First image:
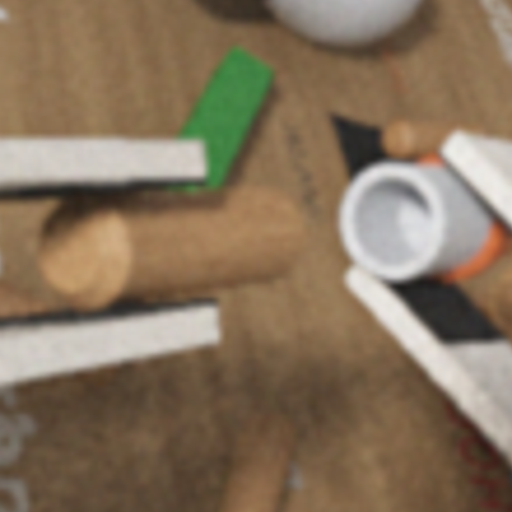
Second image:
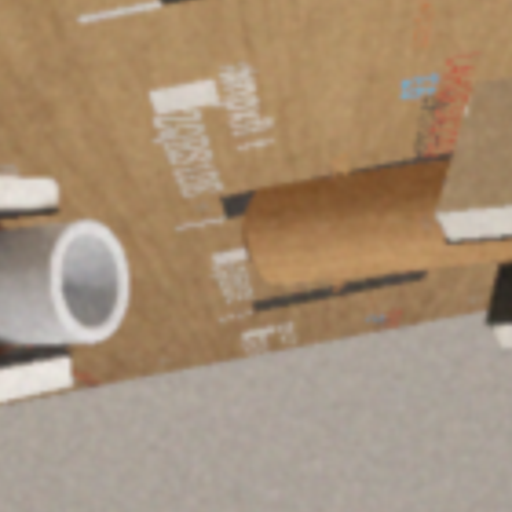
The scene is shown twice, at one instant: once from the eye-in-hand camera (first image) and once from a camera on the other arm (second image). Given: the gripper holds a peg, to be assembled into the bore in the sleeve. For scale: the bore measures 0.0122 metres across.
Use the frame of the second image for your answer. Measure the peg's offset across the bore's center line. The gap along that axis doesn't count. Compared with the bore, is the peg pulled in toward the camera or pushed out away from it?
Pushed out
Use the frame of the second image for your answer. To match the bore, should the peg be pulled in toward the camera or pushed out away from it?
Pulled in
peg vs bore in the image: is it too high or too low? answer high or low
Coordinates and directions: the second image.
high
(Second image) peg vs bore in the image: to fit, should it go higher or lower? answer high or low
low
